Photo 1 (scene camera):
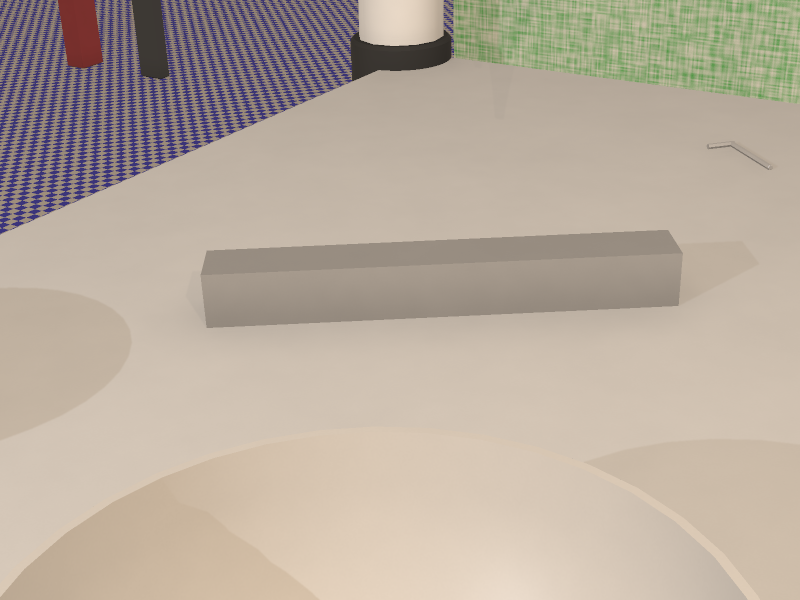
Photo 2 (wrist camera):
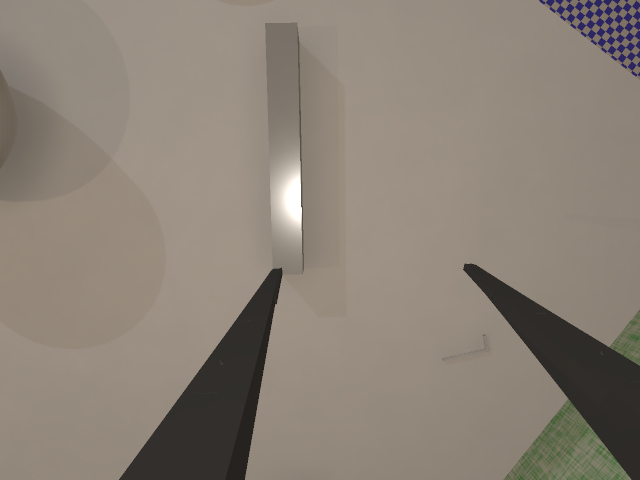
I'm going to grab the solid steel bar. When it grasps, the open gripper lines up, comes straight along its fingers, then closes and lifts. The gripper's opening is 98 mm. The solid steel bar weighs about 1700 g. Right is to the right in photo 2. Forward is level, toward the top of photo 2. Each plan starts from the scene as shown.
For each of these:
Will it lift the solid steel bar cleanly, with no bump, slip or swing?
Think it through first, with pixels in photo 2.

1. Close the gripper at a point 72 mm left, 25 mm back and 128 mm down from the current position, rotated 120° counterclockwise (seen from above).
Open fingertips: [248, 226] and [301, 309]
Their height above the table: 35 mm
Way in: clear.
Between the pads: nothing. They close 6 mm short of it.
Answer: No

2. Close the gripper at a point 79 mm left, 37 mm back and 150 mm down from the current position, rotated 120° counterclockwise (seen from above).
Open fingertips: [247, 237] and [295, 314]
Their height above the table: 14 mm
Way in: clear.
The fingers overlap it by 17 mm from their tips.
They only catch its edge, so the first finger pushes it aside.
Answer: No
